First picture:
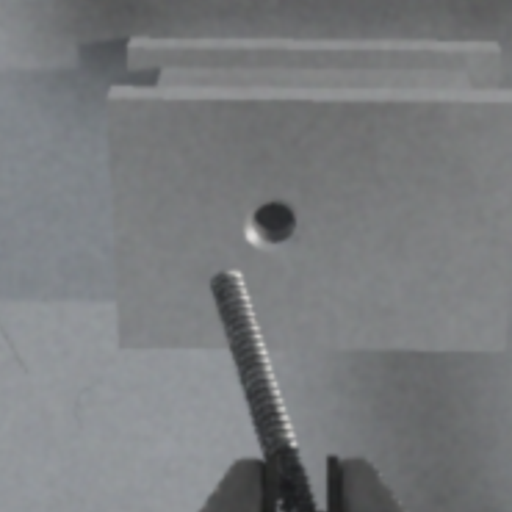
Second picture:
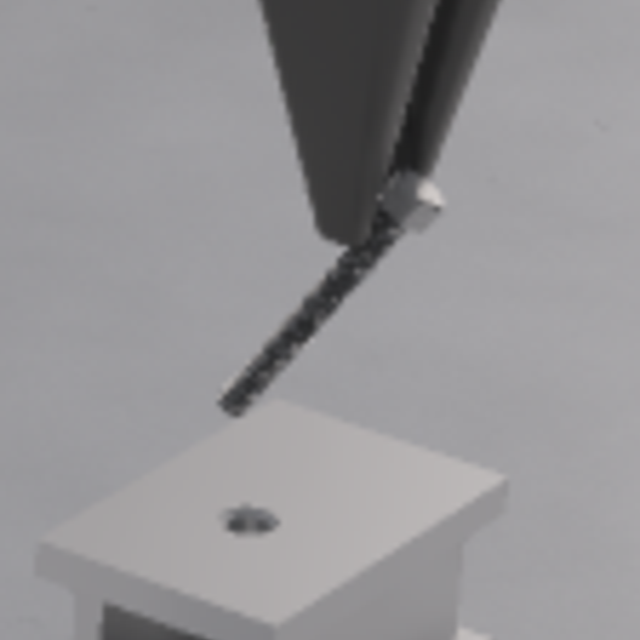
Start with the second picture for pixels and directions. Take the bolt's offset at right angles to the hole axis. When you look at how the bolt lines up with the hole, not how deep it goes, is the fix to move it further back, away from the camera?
Yes
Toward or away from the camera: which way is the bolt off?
Toward the camera
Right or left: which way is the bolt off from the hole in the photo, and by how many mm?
Left, 2.4 mm
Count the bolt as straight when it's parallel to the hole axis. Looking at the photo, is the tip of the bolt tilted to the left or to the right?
To the left.
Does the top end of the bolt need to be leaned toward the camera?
No
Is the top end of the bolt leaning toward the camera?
Yes
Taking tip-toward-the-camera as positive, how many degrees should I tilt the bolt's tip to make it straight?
2 degrees
